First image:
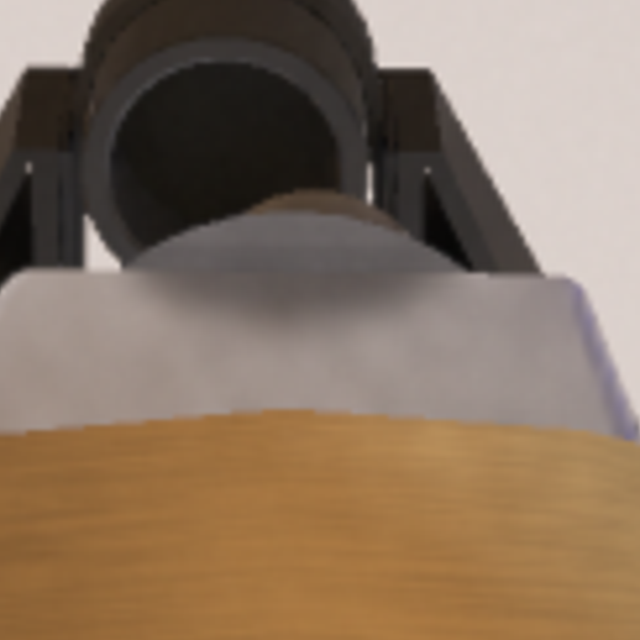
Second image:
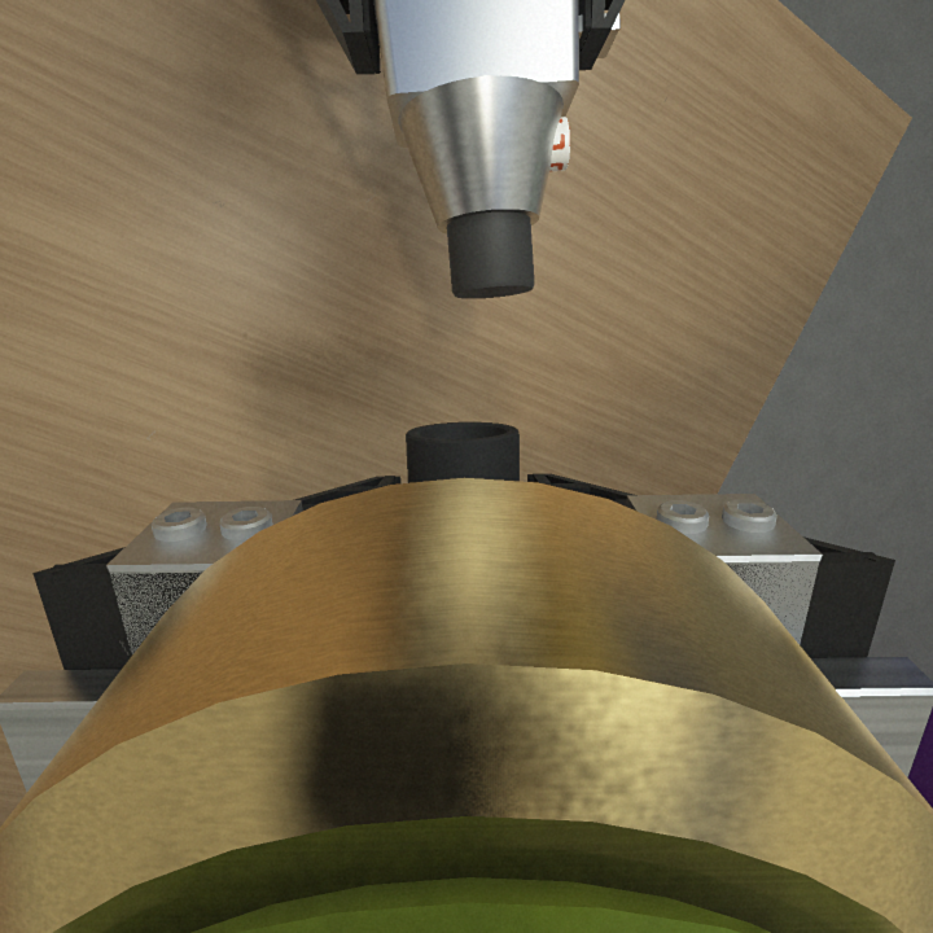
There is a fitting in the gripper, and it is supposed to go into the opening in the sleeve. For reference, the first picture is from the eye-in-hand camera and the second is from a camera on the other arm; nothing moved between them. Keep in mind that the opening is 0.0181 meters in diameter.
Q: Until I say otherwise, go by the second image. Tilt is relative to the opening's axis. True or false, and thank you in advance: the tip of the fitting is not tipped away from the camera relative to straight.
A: True
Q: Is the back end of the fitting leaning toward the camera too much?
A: No
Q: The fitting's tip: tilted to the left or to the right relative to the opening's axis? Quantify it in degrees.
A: Right, 3 deg
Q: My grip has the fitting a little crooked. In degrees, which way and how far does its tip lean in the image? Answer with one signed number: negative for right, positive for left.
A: -3°
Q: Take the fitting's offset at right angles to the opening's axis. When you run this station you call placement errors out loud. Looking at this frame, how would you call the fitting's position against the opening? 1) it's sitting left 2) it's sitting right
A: 2
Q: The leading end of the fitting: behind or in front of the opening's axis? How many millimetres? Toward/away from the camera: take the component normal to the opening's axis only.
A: Behind, 1 mm
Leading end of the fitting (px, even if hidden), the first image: (316, 300)
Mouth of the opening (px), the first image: (224, 174)
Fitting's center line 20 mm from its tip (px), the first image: (303, 402)
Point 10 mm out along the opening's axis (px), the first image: (222, 220)
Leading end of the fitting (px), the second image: (493, 292)
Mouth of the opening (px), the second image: (462, 430)
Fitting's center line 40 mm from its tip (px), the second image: (476, 66)
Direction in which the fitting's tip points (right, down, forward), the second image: [0.08, 0.99, 0.14]
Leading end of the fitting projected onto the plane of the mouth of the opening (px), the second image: (495, 429)
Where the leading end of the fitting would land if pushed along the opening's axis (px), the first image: (310, 169)
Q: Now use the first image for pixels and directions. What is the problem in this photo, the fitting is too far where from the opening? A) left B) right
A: B
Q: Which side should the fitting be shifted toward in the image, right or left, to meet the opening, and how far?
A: Left, 7 mm
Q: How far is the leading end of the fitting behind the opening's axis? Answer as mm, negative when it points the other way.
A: 0
